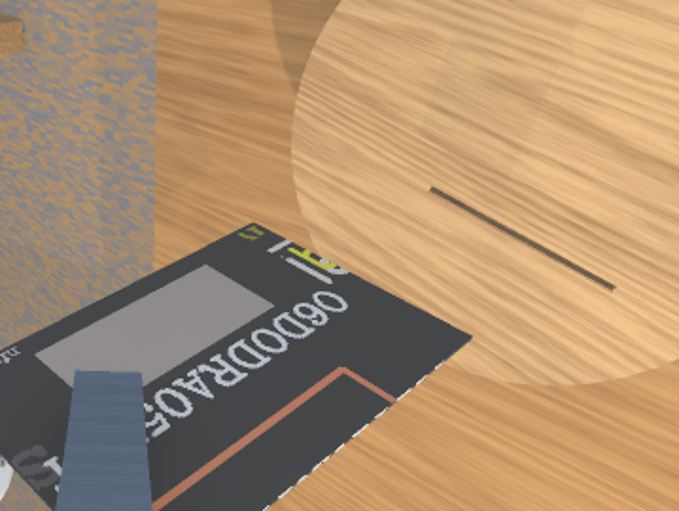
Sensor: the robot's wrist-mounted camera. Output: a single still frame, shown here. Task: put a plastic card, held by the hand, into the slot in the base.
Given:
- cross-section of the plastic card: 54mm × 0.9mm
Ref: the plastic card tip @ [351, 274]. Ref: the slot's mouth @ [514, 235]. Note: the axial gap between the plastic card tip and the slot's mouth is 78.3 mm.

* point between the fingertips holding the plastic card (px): [107, 405]
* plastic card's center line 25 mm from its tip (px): [277, 321]
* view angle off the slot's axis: 30°
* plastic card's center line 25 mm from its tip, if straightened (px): [277, 321]
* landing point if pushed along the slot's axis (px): [521, 167]
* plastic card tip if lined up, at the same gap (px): [352, 352]

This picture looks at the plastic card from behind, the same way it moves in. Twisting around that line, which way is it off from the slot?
Counterclockwise.

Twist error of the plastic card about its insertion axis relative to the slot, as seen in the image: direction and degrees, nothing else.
counterclockwise 7°

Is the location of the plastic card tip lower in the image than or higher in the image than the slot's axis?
higher

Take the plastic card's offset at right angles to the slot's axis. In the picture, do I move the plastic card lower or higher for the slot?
Move it lower in the picture.
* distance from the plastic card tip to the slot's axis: 19.4 mm
